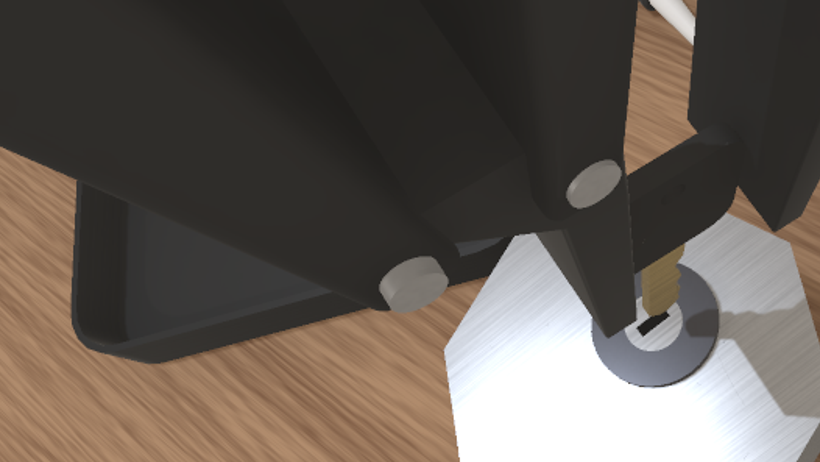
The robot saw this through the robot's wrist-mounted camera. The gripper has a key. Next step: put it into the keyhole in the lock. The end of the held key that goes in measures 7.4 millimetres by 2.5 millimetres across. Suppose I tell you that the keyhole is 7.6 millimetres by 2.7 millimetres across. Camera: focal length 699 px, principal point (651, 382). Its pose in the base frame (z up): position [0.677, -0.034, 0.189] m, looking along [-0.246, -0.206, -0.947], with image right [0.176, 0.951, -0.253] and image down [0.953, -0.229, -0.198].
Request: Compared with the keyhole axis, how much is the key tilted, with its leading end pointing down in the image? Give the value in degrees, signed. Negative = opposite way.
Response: +1
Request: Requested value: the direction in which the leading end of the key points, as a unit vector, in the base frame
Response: [-0.03, -0.25, -0.97]
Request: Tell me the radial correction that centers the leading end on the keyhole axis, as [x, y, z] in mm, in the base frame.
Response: [-1.2, -4.4, 0.0]
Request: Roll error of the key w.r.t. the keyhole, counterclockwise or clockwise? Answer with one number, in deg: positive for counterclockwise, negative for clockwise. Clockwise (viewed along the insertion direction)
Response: -1
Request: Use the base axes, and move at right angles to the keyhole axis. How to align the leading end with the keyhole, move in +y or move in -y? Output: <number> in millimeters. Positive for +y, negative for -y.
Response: -4
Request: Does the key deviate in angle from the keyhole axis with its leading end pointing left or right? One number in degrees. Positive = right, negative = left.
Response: -15
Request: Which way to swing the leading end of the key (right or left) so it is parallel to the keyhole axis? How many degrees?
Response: 15° right
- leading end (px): (661, 306)
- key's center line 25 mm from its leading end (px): (663, 258)
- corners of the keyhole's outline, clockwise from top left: (636, 327), (663, 306), (670, 315), (642, 337)
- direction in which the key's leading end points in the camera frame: [0.00, 0.23, 0.97]
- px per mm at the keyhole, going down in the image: 4.3
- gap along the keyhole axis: 11 mm
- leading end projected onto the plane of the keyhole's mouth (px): (673, 321)
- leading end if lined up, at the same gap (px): (639, 307)
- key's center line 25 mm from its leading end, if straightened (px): (626, 263)
